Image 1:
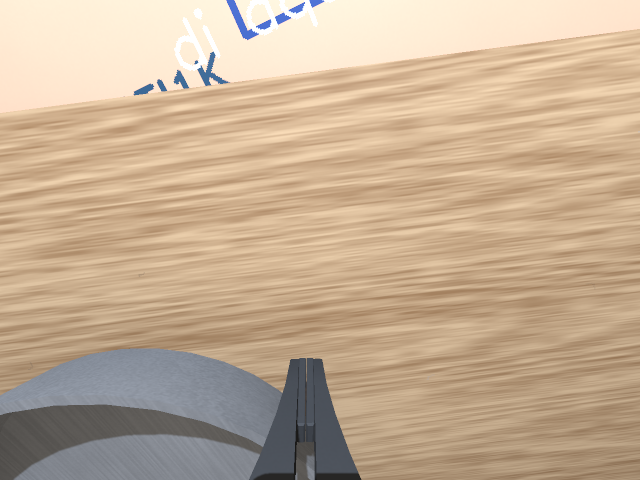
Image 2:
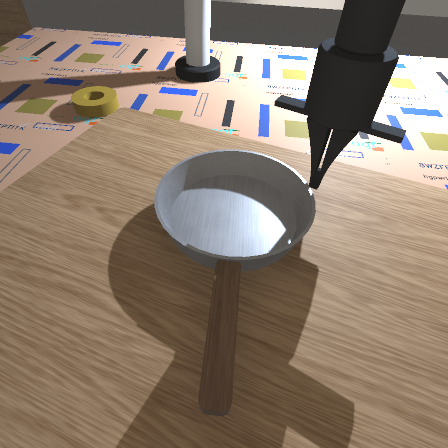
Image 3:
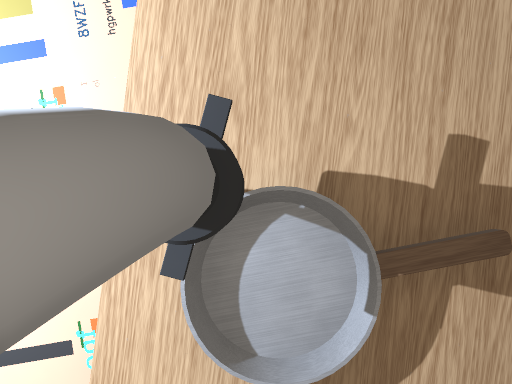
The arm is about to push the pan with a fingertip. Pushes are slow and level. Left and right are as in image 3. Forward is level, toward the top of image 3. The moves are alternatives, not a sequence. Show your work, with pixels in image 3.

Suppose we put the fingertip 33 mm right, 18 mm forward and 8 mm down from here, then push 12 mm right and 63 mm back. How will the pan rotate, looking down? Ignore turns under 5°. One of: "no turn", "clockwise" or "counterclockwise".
Center of mass: (288, 279)
Path: (248, 170) to (261, 240)
Looking along the push, its line passes 18 mm right of the center of mass.
Pushing on the right turns it counterclockwise.
Answer: counterclockwise

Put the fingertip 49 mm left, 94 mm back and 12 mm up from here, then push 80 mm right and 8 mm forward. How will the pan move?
Center of mass: (288, 279)
Path: (151, 299) to (245, 290)
Looking along the push, its line passes 2 mm right of the center of mass.
That leaves almost no lever to turn it.
Answer: It slides along with almost no turn.

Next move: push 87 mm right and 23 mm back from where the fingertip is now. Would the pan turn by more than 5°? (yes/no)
Center of mass: (288, 279)
Path: (210, 189) to (309, 216)
Looking along the push, its line passes 59 mm left of the center of mass.
Pushing on the left turns it clockwise.
Answer: yes

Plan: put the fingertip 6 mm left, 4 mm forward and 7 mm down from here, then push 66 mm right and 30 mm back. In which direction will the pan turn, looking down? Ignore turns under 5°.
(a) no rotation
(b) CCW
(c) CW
Center of mass: (288, 279)
Path: (204, 184) to (277, 218)
Looking along the push, its line passes 45 mm left of the center of mass.
Pushing on the left turns it clockwise.
Answer: c
